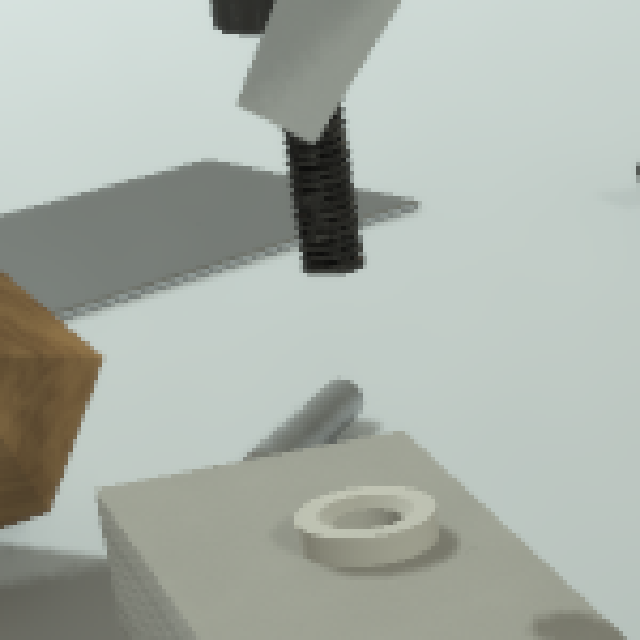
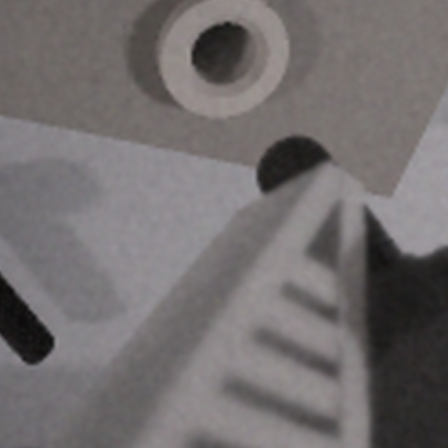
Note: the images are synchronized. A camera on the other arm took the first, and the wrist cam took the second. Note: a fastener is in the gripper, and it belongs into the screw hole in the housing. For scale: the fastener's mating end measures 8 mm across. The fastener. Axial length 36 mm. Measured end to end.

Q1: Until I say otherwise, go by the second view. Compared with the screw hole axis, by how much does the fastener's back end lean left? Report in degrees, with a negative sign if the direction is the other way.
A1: -1

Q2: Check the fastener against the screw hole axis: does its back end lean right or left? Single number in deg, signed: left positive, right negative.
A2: -1

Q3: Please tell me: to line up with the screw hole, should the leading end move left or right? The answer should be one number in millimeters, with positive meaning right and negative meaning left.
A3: 0.3

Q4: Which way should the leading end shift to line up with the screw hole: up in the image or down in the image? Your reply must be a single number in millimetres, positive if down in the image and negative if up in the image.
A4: 0.0

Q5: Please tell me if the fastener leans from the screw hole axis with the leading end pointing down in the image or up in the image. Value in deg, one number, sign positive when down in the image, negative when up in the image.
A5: 0
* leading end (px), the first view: (333, 267)
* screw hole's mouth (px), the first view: (365, 511)
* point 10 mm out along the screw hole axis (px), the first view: (355, 438)
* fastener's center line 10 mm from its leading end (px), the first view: (322, 186)
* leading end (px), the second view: (292, 168)
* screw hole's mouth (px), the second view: (226, 57)
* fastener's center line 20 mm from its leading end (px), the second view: (365, 280)
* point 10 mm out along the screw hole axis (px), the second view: (243, 85)
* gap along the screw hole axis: 32.1 mm
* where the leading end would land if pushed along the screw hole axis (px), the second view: (224, 58)
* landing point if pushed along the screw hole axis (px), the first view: (367, 511)

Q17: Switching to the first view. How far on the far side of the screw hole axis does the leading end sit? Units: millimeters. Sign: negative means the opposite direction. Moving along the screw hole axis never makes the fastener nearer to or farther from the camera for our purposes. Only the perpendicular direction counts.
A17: -0.2
